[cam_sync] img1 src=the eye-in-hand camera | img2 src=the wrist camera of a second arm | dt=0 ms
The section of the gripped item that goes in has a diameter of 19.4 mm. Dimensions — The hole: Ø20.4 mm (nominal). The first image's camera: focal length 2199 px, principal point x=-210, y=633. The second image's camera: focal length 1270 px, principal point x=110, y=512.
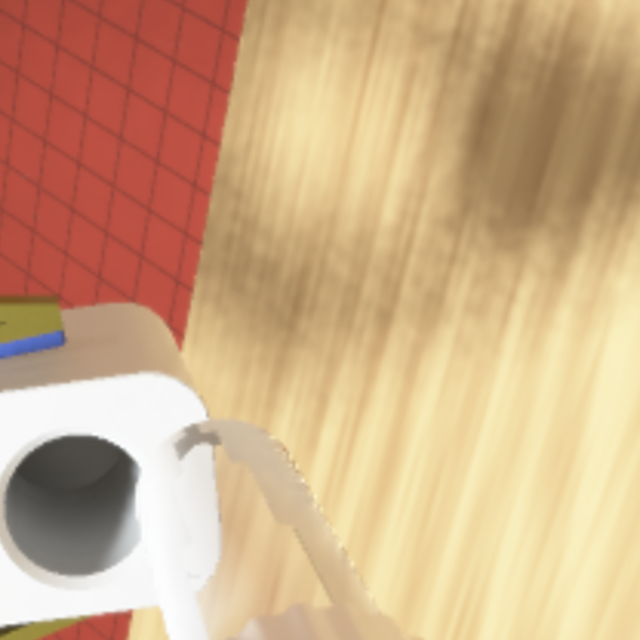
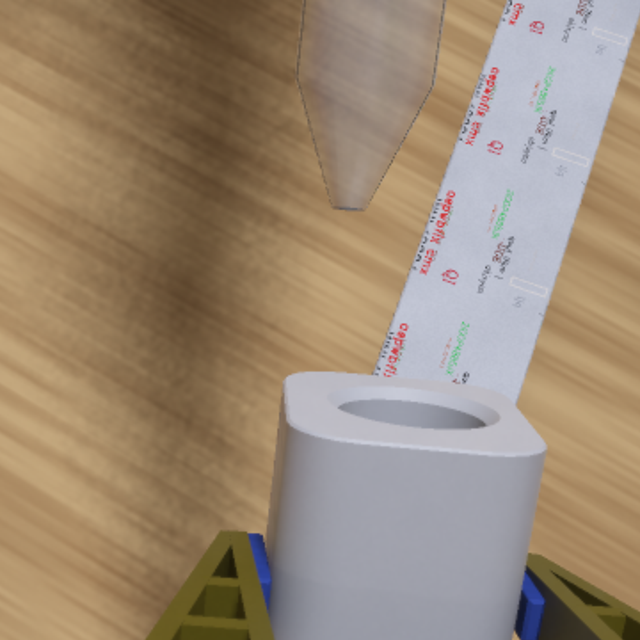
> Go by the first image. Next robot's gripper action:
Shift the gripped item 17.3 mm to the left and 7.9 mm away from the viewer. Then push it straight in.
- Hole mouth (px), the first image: x=78, y=509
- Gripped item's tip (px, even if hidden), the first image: x=203, y=462
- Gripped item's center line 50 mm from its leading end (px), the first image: x=252, y=581
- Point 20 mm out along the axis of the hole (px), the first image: x=86, y=550
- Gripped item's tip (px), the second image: x=348, y=208
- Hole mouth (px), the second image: x=412, y=406
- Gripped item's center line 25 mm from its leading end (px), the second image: x=371, y=24
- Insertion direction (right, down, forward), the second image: [-0.06, 0.94, 0.32]
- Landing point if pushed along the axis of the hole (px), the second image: x=328, y=375
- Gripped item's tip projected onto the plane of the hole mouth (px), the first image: x=184, y=417
